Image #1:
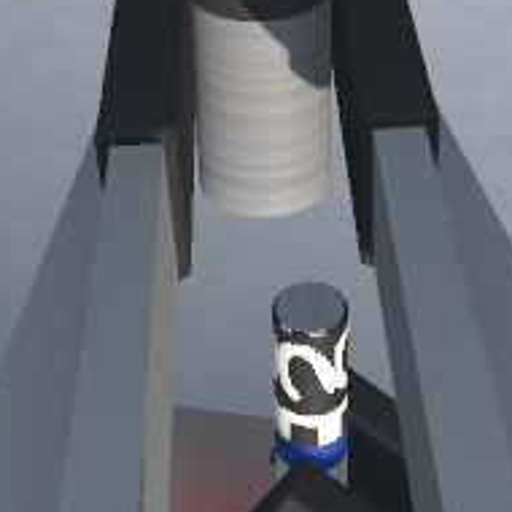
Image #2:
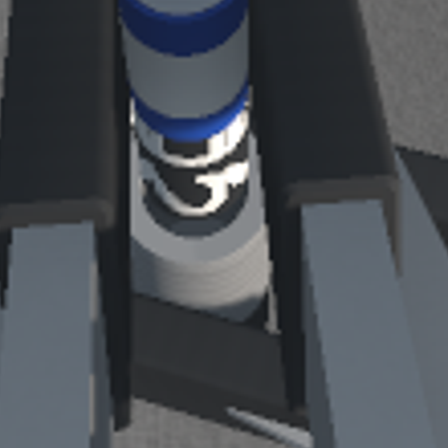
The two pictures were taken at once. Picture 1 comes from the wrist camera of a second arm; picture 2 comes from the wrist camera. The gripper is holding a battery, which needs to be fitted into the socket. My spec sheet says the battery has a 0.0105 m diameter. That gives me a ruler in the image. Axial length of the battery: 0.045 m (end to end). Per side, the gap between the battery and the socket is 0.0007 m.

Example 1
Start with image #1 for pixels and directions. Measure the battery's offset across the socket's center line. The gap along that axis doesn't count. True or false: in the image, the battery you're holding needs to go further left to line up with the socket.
True
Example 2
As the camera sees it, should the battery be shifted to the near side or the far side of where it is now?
the far side
